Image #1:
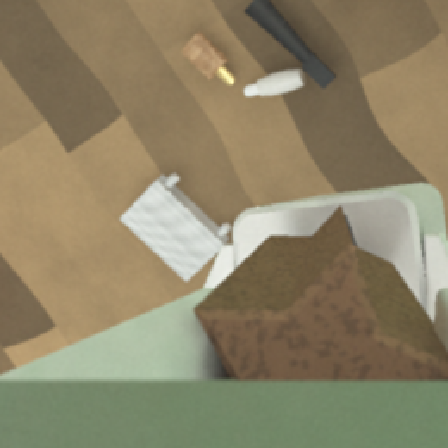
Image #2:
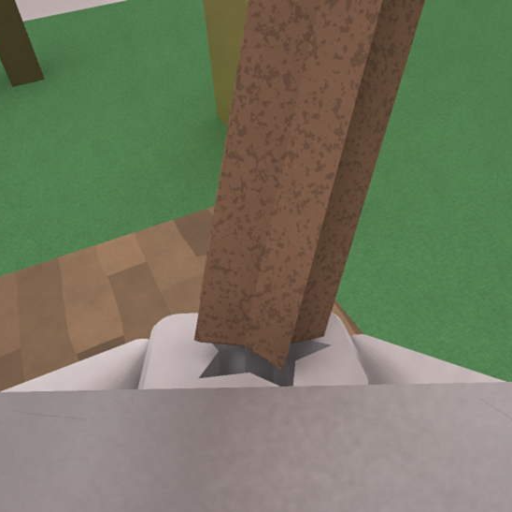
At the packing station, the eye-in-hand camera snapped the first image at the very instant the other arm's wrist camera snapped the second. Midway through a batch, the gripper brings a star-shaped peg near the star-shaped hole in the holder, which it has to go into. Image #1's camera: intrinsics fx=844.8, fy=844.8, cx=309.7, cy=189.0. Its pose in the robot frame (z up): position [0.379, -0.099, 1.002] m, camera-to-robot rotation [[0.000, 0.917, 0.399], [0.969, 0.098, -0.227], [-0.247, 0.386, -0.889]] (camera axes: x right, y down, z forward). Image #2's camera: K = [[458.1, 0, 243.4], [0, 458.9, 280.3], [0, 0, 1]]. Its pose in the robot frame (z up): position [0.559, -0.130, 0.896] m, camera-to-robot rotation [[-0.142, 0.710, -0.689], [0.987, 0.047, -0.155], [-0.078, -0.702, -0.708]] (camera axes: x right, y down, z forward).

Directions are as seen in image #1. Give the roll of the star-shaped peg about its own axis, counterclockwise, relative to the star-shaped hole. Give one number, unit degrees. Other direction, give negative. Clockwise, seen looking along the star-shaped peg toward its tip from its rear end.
-2

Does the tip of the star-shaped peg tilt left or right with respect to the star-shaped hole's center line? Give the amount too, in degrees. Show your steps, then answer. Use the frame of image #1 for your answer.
Tip at (326,268)
50 mm back along its center line: (324,295)
If it were straight, that would be at (276,298)
The difference has a component of 47.4 px right
At about 4.61 px/mm, that's 47.4 / 4.61 = 10.3 mm
Its rear end leans asin(10.3 / 50) = 12° that way, so its tip points left
Final answer: left, 12°

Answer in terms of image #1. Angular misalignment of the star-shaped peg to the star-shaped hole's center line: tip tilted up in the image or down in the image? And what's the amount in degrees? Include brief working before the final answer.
Tip at (326,268)
50 mm back along its center line: (324,295)
If it were straight, that would be at (276,298)
The difference has a component of 4.1 px up in the image
At about 4.73 px/mm, that's 4.1 / 4.73 = 0.9 mm
Its rear end leans asin(0.9 / 50) = 1° that way, so its tip points down in the image
Final answer: down, 1°

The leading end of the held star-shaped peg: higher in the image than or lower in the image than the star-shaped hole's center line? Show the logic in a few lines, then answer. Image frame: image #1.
Tip at (326,268), star-shaped hole at (334,278)
Gap along the axis ≈ 3.6 mm
Pushed straight in, it lands at (329,267)
Its miss has a component of 11.2 px up in the image
Scale that way ≈ 3.65 px/mm
Offset = 11.2 / 3.65 = 3.1 mm
Final answer: higher

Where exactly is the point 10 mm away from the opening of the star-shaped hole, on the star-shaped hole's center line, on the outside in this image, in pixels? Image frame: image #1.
(326,283)

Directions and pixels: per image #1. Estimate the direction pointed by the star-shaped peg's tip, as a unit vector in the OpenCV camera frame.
[0.03, -0.02, 1.00]

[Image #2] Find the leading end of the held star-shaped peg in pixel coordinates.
(253,329)

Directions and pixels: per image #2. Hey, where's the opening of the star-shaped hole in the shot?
(259,349)

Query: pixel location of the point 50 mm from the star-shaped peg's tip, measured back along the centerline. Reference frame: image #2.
(301,119)

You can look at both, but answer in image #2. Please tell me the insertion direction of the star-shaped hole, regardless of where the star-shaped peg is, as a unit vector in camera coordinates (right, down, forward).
[0.02, 0.91, 0.41]

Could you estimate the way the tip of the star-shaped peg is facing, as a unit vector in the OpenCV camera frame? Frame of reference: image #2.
[-0.18, 0.90, 0.41]

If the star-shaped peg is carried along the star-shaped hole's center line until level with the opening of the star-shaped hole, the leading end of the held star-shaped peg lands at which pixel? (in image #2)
(254,342)

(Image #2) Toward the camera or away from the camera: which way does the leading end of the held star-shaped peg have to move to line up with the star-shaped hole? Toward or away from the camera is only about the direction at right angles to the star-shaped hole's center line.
toward

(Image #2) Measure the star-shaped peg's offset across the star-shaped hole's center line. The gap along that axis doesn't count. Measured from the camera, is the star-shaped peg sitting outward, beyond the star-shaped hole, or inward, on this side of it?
Outward

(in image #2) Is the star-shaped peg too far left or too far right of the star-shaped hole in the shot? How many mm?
Left, 1.2 mm

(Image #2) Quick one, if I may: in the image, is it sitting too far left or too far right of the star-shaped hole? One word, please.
left
